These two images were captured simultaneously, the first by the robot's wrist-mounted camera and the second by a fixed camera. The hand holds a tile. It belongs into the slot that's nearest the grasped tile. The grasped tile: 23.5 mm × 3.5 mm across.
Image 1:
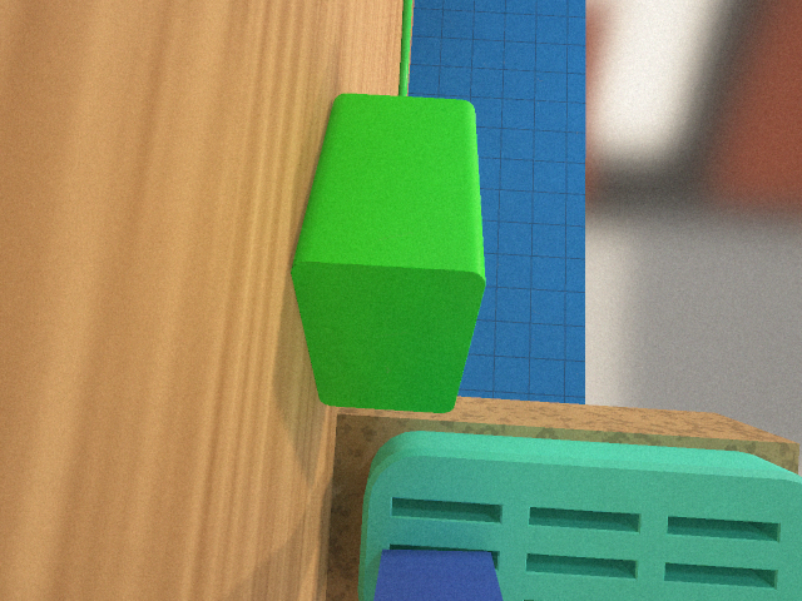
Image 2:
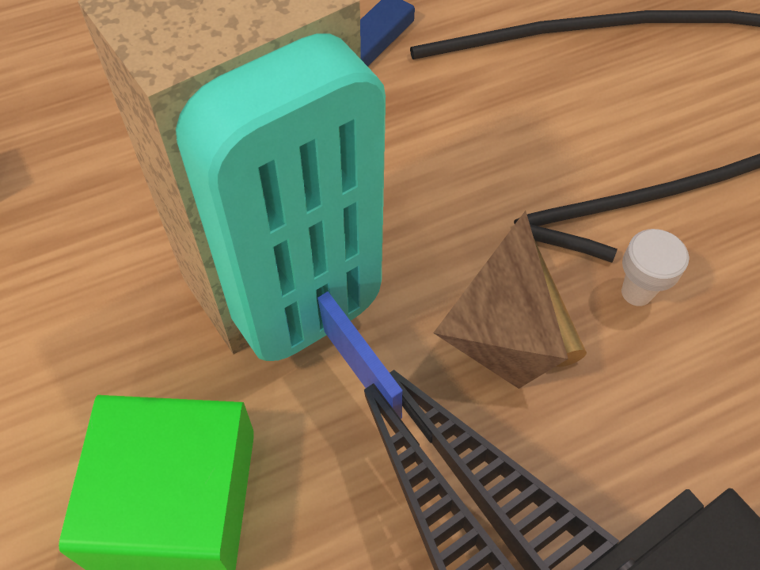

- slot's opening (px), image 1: x=443, y=557
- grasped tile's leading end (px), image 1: x=436, y=558
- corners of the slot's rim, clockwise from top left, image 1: x=389, y=545, x=498, y=552, x=497, y=570, x=388, y=562
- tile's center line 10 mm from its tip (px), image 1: x=437, y=584
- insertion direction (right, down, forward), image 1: [0.01, 0.00, 1.00]
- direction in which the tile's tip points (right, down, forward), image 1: [0.05, 0.00, 1.00]
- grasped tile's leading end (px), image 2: x=325, y=312
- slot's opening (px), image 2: x=324, y=307
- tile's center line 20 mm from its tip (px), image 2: x=364, y=363
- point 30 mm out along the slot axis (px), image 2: x=382, y=385
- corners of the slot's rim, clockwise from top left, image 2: x=316, y=290, x=328, y=283, x=331, y=323, x=321, y=330
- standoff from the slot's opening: 1 mm
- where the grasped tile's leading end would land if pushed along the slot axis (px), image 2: x=324, y=310
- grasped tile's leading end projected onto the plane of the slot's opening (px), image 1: x=436, y=556
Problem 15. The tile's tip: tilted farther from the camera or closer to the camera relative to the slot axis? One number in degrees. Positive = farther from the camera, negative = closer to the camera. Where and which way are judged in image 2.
-2
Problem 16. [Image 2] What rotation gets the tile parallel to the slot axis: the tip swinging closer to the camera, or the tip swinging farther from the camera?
farther
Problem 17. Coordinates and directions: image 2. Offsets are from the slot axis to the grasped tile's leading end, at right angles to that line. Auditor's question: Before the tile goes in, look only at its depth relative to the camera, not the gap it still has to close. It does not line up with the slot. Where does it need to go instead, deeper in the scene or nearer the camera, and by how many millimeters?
Nearer the camera, 2 mm
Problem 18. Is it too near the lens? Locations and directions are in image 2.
No
